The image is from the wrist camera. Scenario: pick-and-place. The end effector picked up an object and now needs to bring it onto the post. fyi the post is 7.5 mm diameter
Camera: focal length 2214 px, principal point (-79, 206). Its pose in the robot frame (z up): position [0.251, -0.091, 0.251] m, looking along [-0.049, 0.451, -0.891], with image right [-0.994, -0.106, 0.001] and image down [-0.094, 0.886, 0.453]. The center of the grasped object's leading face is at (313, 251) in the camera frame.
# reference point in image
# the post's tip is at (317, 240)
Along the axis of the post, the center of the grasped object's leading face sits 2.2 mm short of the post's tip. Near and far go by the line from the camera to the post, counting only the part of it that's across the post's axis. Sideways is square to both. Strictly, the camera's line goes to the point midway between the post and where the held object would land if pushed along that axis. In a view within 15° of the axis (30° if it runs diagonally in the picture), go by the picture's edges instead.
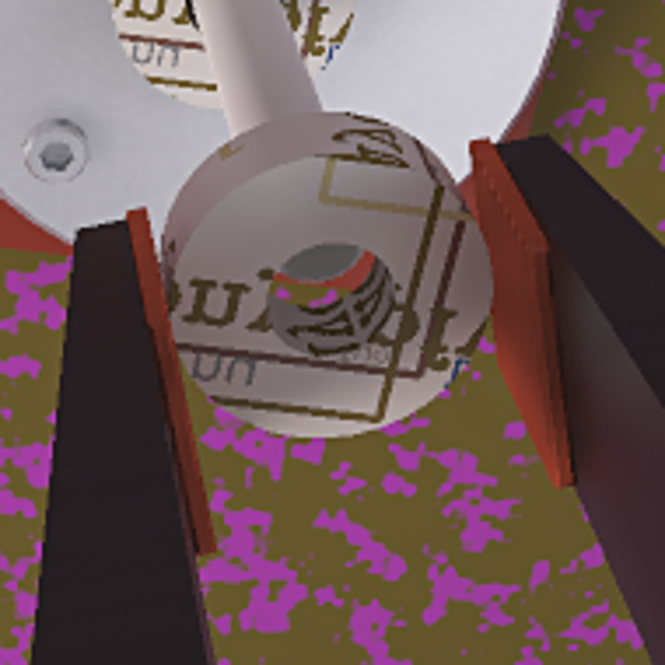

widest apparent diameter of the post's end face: 89 px
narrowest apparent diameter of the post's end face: 76 px
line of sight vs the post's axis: 30°
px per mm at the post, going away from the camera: 12.3
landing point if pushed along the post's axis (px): (308, 236)
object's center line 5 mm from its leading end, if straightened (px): (325, 286)
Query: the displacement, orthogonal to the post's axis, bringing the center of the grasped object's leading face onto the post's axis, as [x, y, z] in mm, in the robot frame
[-0.7, 0.3, 0.0]
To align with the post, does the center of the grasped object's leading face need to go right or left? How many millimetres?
0.5 mm right
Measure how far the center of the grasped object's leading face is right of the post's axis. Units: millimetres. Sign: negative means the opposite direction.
-0.5
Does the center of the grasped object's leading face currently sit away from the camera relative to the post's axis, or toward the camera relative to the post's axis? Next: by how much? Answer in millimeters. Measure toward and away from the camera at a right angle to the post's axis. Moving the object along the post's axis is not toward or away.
0.5 mm toward
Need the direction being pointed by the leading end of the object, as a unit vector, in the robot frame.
[0.00, 0.01, -1.00]
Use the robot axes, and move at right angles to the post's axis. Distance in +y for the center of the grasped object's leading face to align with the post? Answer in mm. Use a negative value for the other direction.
0.3
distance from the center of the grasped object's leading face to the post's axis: 0.7 mm
